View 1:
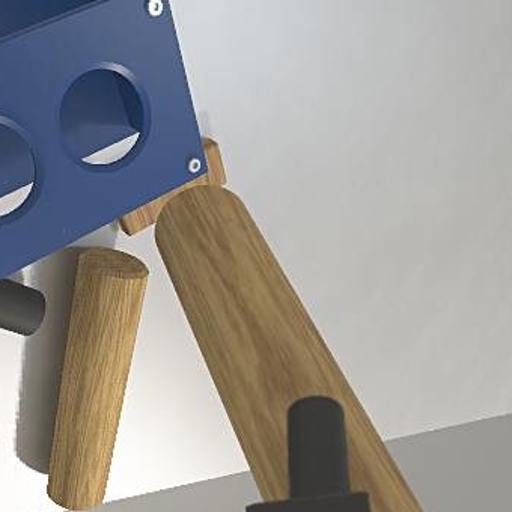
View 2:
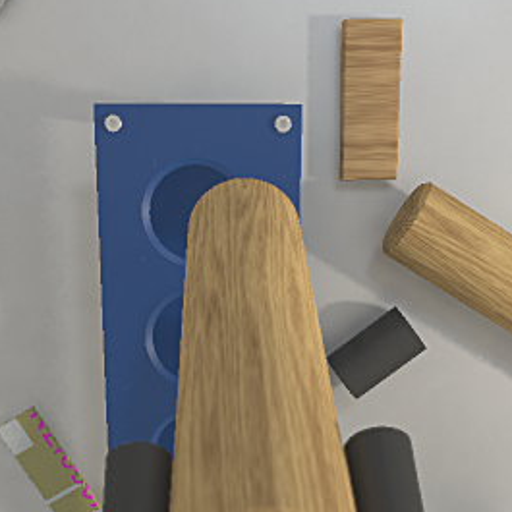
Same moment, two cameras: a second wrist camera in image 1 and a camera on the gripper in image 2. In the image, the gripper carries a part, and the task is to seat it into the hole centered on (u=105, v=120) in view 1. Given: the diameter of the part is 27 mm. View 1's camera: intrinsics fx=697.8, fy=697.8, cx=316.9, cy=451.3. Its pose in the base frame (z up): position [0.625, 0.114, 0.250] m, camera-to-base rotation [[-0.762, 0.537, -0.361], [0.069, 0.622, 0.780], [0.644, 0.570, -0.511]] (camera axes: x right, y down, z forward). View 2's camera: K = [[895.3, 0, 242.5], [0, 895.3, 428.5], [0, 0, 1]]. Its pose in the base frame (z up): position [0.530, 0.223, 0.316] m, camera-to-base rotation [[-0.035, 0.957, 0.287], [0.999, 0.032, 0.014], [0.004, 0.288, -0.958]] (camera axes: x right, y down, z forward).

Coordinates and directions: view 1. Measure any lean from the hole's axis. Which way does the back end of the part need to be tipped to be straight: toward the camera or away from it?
The back end needs to be tipped away from the camera.
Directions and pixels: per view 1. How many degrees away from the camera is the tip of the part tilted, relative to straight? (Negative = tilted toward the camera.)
10°
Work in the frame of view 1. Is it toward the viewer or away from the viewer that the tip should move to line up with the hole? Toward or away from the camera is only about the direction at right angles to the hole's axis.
Toward
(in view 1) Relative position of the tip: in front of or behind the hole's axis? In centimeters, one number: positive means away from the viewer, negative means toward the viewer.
1.05
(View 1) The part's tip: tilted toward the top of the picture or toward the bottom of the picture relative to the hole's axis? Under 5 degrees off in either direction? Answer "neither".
Up
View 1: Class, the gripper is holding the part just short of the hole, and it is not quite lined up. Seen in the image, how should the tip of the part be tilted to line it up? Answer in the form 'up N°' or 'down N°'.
down 16°
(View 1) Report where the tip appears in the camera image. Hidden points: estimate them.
(201, 227)
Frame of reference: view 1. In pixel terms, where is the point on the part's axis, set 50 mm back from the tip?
(258, 342)
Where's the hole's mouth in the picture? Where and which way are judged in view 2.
(195, 213)
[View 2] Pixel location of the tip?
(243, 230)
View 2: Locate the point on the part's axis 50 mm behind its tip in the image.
(250, 331)
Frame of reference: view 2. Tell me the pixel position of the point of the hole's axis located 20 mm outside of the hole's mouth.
(192, 217)
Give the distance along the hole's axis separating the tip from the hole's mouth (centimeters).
4.78 cm
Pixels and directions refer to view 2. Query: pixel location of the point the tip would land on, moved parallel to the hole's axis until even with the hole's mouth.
(243, 218)
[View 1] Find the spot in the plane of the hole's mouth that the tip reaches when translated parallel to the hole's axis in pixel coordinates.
(116, 165)
